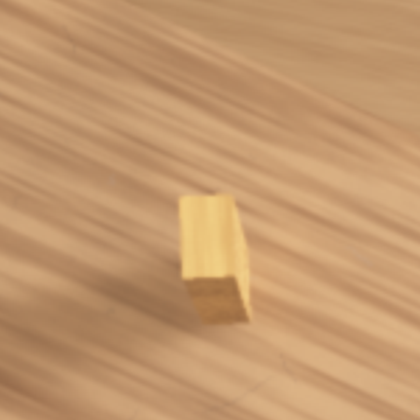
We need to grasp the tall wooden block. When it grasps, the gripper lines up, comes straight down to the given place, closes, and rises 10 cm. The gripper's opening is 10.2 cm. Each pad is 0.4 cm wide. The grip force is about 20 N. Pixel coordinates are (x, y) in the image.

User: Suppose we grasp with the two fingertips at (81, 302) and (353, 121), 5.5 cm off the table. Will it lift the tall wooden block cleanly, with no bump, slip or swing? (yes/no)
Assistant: no
